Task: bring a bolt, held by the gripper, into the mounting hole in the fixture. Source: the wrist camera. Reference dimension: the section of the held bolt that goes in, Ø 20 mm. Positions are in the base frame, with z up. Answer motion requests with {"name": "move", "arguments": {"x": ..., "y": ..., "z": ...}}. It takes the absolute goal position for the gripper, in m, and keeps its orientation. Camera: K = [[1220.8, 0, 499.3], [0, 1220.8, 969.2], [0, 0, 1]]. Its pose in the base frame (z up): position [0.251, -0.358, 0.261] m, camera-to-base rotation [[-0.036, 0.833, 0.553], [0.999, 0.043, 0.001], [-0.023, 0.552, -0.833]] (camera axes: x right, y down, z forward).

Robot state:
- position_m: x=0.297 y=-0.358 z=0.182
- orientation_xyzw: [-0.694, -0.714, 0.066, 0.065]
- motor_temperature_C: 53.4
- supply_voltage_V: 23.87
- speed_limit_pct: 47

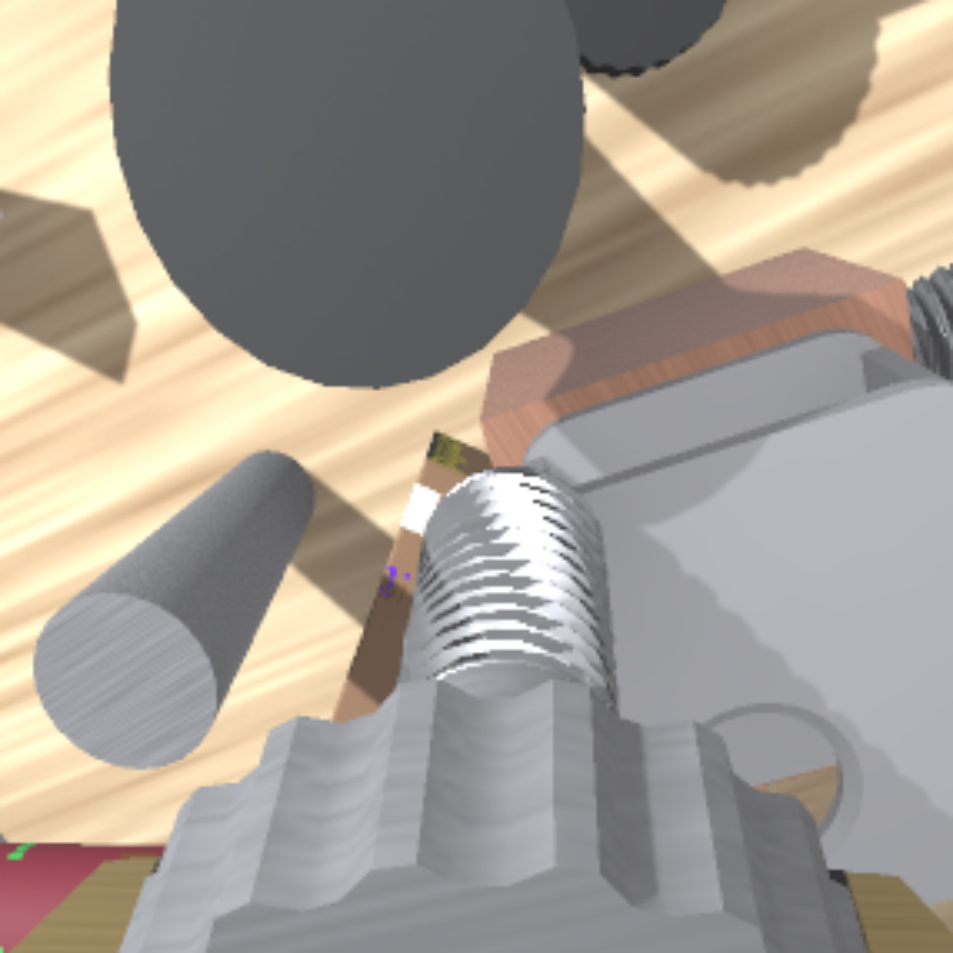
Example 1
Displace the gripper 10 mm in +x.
{"name": "move", "arguments": {"x": 0.307, "y": -0.358, "z": 0.182}}

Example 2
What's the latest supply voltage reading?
23.87 V
